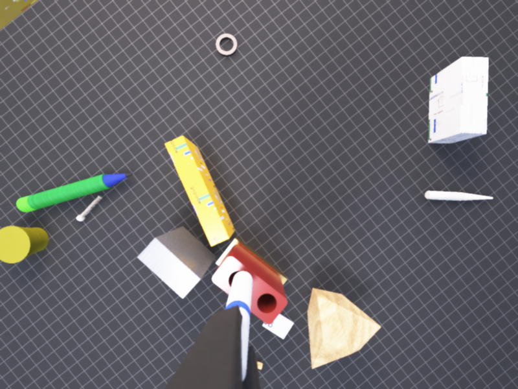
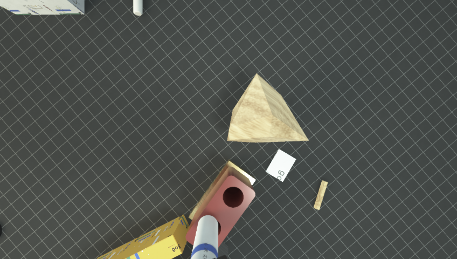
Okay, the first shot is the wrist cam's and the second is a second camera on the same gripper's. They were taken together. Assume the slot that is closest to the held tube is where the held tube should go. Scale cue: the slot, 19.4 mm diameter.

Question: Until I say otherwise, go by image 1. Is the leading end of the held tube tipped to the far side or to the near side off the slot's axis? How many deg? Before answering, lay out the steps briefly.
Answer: If it were straight, the held tube would be seen about 22° from end-on
It's seen about 25° from end-on
Its tail end leans 25 - 22 = 3° to the far side, so its leading end points to the near side
So: 3 deg to the near side

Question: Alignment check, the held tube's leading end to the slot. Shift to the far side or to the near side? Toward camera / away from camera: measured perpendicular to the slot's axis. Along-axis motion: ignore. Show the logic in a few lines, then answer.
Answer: Image 1: leading end at [243, 280], slot at [238, 280]
Image 2: leading end at [208, 224], slot at [210, 228]
Let g be the gap along the axis, d the offset away from image 1's camera, and s the offset to the right in image 1
s ≈ 4.6 mm
In image 1 it looks -1.4 mm out along the axis: 0.38 g + 0.92 d - 0.02 s = -1.4
In image 2 it looks -2.9 mm across the axis (right is positive): 1.0 d - 0.02 s = -2.9
Solving: g = 3.4 mm, d = -2.8 mm
So: Far side
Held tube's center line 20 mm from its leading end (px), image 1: [241, 290]
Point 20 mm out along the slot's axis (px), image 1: [235, 289]
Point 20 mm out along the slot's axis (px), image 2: [208, 239]
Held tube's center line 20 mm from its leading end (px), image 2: [206, 235]
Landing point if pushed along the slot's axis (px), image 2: [208, 223]
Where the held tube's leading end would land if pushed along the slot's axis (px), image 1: [243, 278]
